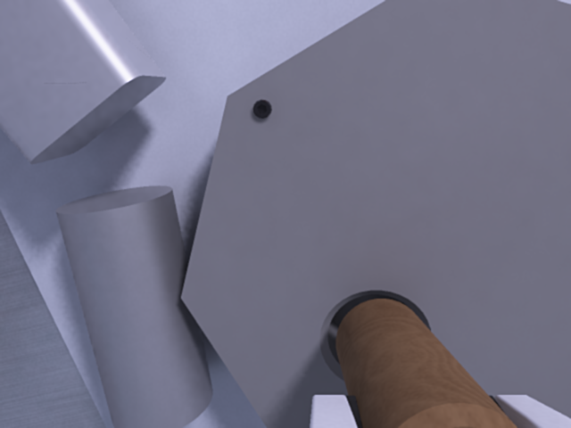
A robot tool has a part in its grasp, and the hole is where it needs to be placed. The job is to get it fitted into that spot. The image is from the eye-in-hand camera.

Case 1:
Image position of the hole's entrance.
(375, 341)
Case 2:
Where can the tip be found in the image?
(379, 339)
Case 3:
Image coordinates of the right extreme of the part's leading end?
(414, 332)
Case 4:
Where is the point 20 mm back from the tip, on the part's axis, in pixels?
(398, 375)
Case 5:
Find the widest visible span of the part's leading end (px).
71 px
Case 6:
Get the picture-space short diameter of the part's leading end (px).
69 px
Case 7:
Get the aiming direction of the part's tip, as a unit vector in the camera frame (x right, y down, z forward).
[0.00, -0.09, 1.00]
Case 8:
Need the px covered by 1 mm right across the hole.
4.1
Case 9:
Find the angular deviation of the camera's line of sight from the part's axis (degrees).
23°
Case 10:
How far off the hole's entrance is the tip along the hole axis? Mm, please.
3.3 mm
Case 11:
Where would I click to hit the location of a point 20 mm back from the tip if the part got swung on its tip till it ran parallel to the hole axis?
(390, 391)
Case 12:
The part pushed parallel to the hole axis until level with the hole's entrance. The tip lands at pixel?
(377, 332)
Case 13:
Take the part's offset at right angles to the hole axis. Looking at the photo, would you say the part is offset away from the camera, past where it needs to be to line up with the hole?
No
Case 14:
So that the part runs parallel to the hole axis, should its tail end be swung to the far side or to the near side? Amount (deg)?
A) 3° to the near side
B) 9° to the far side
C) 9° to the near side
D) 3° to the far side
B
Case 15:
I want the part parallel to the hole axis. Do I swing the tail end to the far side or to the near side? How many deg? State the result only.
far side, 9°
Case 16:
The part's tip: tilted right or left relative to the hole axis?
left
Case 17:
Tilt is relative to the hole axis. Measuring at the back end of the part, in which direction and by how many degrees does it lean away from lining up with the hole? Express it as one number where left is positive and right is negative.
-6°
